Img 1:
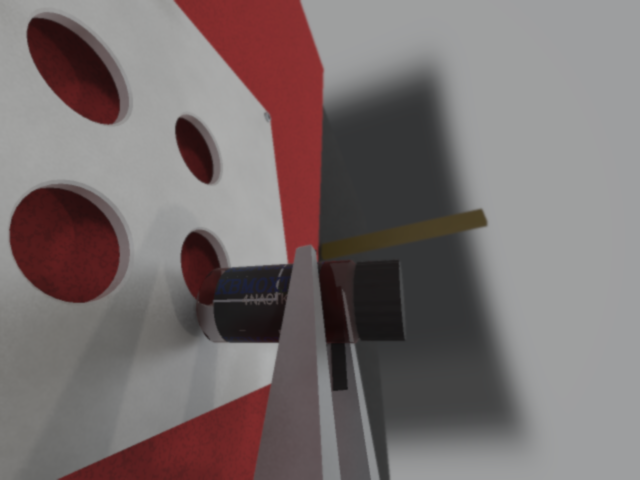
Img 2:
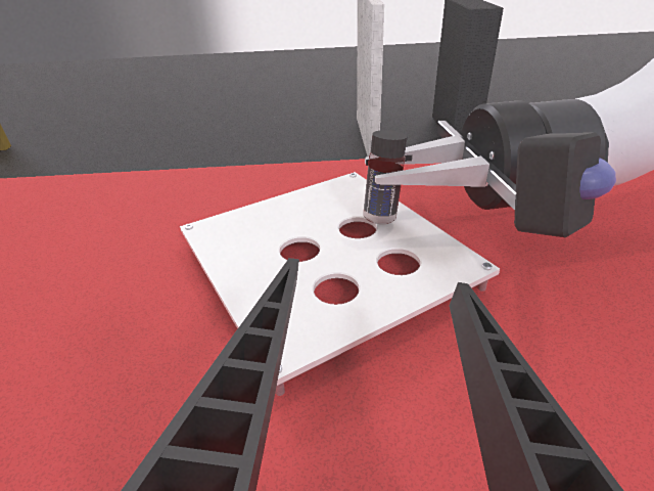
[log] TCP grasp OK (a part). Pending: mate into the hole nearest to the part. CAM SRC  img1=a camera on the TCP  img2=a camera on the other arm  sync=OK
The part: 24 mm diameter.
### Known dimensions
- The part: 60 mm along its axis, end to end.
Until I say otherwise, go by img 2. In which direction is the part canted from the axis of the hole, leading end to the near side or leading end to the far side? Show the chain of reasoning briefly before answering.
Leading end at [379, 218]
50 mm back along its center line: [387, 150]
If it were straight, that would be at [381, 153]
The difference has a component of 3.5 px to the far side
At about 0.63 px/mm, that's 3.5 / 0.63 = 5.6 mm
Its tail end leans asin(5.6 / 50) = 6° that way, so its leading end points to the near side
=> near side

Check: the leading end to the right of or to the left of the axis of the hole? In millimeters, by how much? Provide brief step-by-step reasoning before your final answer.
Leading end at [379, 218], hole at [357, 227]
Gap along the axis ≈ 5.6 mm
Pushed straight in, it lands at [379, 224]
Its miss has a component of 21.4 px right
Scale that way ≈ 1.38 px/mm
Offset = 21.4 / 1.38 = 15.5 mm
=> 15.5 mm right

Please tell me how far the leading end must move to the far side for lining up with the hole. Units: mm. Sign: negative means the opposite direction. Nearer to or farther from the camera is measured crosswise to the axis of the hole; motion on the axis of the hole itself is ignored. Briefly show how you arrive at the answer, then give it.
Img 2: leading end at [379, 218], hole at [357, 227]
Img 1: leading end at [214, 304], hole at [208, 266]
Let g be the gap along the axis, d the offset away from img 2's camera, and s the offset to the right in img 2
s ≈ 15.5 mm
In img 2 it looks 6.4 mm out along the axis: 0.83 g + 0.55 d - 0.02 s = 6.4
In img 1 it looks 12.7 mm across the axis (down is positive): 0.77 d + 0.64 s = 12.7
Solving: g = 5.7 mm, d = 3.6 mm
=> -3.6
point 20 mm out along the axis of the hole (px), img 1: [258, 255]
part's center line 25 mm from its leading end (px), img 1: [285, 302]
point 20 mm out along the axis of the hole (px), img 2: [357, 203]
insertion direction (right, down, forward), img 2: [0.04, 0.81, 0.59]
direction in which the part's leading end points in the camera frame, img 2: [-0.05, 0.86, 0.50]
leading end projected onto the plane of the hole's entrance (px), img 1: [200, 307]
